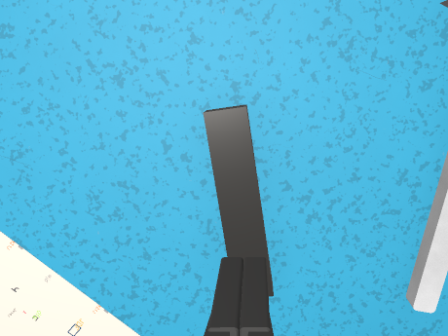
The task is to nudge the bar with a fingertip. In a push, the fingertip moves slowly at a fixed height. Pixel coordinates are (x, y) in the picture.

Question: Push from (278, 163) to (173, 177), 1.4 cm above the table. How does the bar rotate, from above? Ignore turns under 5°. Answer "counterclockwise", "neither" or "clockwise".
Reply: counterclockwise
